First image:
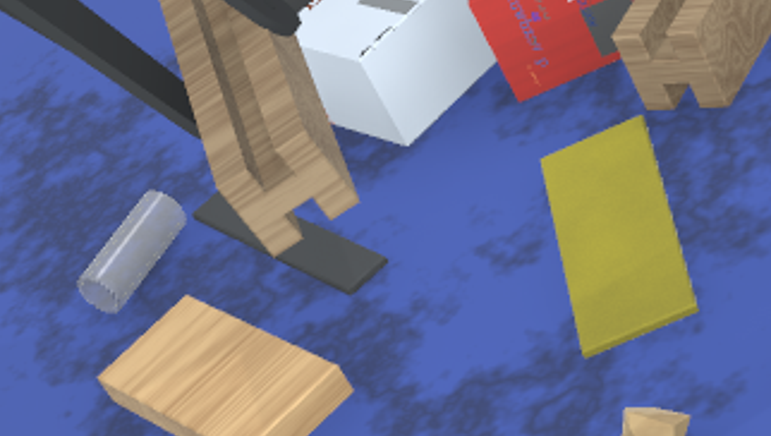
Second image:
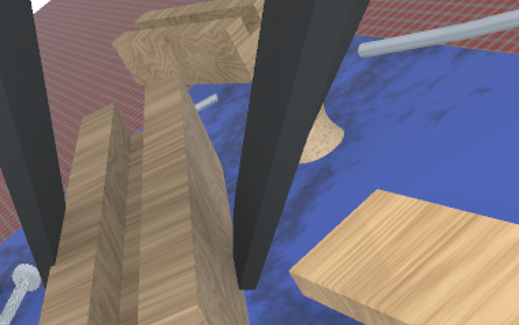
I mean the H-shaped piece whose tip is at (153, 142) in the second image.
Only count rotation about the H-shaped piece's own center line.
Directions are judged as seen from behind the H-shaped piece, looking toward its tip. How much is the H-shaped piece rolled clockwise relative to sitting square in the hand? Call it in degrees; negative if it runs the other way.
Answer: -26
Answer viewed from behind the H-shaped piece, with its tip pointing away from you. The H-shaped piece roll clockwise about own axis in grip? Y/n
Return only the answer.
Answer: no
